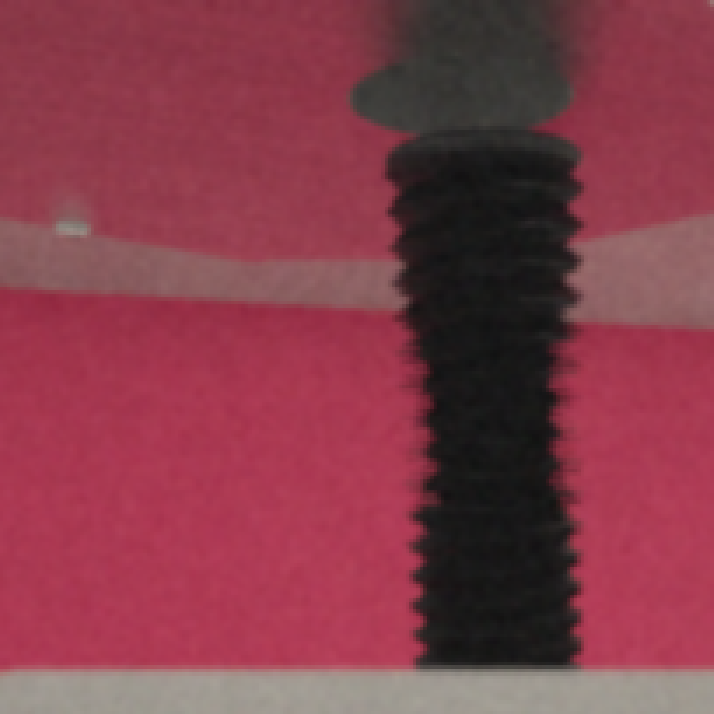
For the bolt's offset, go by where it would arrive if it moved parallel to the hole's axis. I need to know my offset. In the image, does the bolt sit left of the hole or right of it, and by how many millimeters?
Right of it, 1.9 mm
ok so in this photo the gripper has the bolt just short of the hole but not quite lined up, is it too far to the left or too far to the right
too far to the right
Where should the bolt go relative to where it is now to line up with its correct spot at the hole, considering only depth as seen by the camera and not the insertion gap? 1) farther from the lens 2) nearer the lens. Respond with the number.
2
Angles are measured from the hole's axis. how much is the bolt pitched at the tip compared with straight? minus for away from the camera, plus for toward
+4°
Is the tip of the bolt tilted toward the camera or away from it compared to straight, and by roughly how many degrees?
Toward the camera, 4°
